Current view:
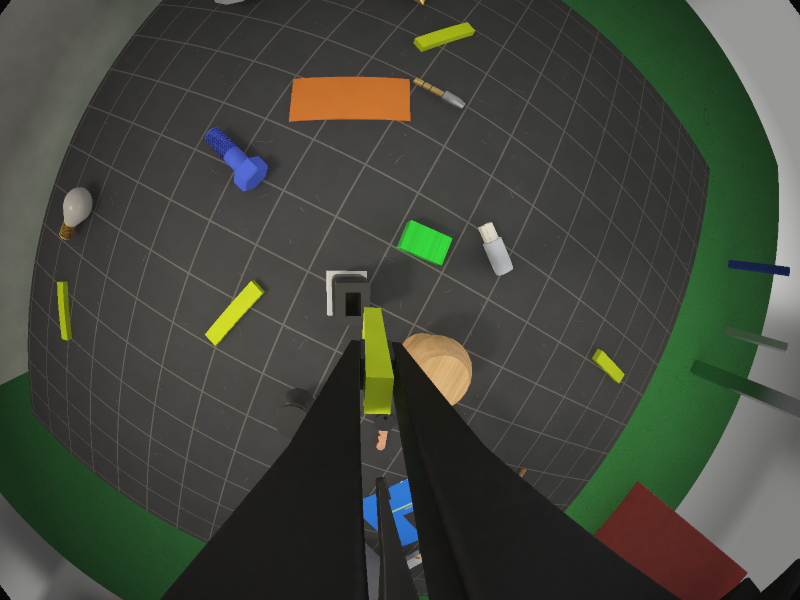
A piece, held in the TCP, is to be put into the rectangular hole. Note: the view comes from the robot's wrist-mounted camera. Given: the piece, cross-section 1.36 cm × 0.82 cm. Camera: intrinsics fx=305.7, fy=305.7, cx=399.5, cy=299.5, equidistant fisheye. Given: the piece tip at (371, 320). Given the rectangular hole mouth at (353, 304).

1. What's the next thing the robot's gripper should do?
Tilt the piece's back end 6.6 degrees right and 7.6 degrees up in the image, pivoting on its tip. Roll it 3.0 degrees counterclockwise, as seen from its back end. Move the piece 5.4 mm left and 0.7 mm up in the image. Then guide it straight in.

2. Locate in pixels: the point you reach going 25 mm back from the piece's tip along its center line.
(373, 340)

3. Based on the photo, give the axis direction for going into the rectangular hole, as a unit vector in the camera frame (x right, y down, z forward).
[-0.23, -0.15, 0.96]

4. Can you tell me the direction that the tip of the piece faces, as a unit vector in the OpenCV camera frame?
[-0.12, -0.28, 0.95]

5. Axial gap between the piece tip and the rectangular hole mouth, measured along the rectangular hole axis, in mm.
Hard to tell when looking along the axis: roughly 37 to 58 mm. A look from the side would help.

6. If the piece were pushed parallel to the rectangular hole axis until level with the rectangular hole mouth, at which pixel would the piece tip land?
(361, 305)
